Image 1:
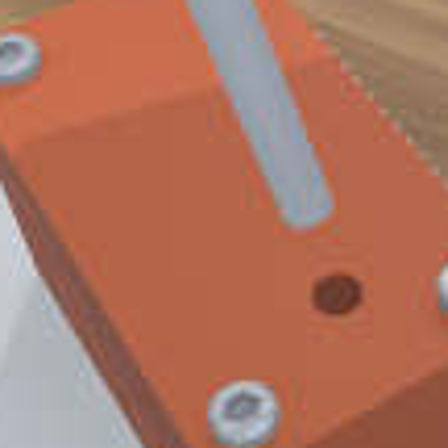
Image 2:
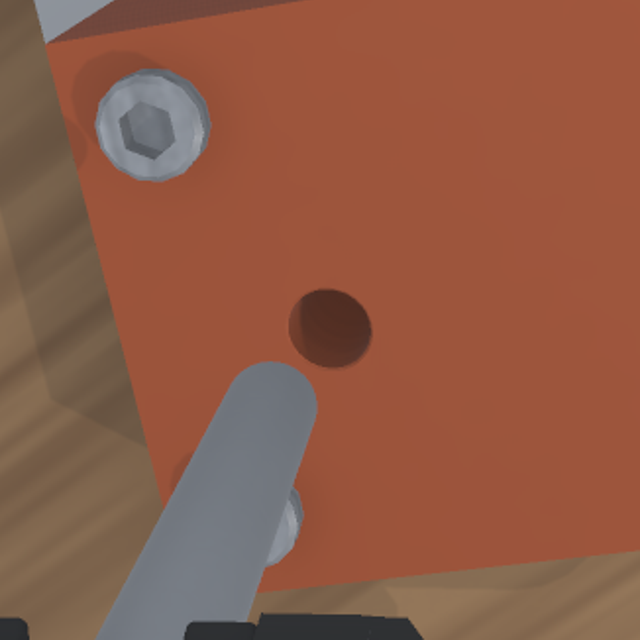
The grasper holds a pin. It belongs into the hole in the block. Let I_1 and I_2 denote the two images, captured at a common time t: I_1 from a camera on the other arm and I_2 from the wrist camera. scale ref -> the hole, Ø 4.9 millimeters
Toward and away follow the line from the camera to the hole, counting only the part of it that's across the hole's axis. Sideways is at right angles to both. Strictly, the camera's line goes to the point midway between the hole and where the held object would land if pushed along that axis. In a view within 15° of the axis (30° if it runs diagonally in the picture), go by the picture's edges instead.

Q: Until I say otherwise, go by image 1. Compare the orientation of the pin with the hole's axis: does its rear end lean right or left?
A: Left

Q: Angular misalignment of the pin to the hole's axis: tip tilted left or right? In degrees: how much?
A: 10 degrees right
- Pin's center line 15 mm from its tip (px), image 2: [227, 506]
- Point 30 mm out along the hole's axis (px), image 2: [177, 598]
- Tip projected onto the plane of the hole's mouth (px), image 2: [329, 305]

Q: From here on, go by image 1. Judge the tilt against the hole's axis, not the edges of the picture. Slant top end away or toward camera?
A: toward

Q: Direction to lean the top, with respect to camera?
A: Toward the camera.
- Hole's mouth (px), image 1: [337, 293]

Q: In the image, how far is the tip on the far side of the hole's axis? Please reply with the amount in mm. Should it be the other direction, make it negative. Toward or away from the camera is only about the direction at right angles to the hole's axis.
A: -0.2
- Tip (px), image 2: [271, 406]
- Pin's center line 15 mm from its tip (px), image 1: [256, 86]
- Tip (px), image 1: [307, 208]
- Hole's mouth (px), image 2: [328, 329]
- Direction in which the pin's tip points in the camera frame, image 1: [0.18, 0.66, 0.73]
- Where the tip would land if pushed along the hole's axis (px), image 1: [322, 298]

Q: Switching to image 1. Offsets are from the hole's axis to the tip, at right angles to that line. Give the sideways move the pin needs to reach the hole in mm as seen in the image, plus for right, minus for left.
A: +1.5 mm

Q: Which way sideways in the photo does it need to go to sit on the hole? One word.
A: right
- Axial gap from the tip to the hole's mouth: 13.9 mm

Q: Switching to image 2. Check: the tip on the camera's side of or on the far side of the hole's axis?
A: Camera's side

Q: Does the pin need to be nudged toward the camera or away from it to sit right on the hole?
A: Away from it

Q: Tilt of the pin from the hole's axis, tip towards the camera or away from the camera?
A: Away
